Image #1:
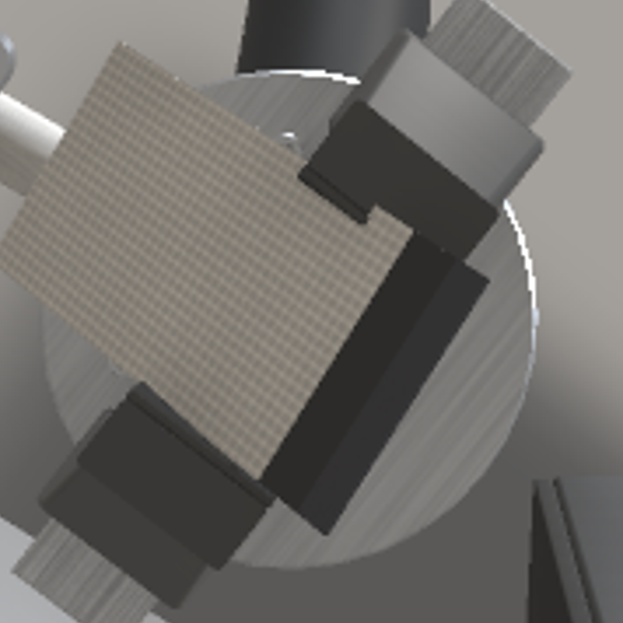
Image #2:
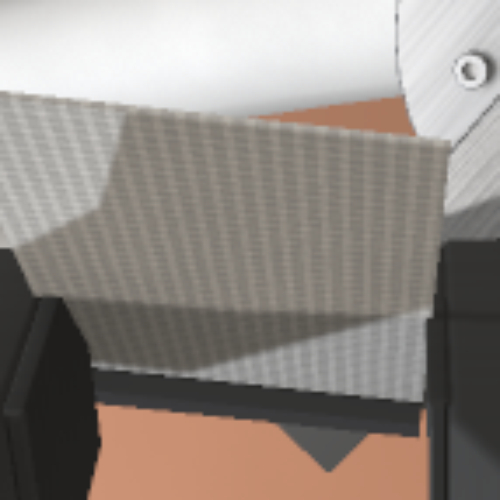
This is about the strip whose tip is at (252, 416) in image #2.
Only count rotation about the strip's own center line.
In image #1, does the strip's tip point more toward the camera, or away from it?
Toward
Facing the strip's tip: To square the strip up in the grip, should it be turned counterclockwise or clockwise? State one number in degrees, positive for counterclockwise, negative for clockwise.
-7
